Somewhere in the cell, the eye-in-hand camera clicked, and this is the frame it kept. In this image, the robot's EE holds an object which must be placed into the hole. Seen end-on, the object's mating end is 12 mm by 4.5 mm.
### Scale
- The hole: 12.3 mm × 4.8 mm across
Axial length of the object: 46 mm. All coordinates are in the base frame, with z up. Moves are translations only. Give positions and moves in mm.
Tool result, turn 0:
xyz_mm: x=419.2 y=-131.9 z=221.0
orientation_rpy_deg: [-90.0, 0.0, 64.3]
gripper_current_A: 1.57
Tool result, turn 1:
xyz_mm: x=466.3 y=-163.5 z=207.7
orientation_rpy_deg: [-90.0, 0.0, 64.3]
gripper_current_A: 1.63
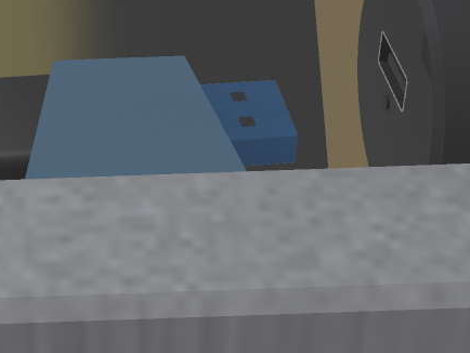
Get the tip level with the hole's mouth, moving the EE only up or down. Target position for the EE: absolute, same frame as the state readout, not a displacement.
x=466.3 y=-163.5 z=191.5
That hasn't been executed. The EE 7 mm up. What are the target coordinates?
x=466.3 y=-163.5 z=214.7
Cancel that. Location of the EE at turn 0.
x=419.2 y=-131.9 z=221.0
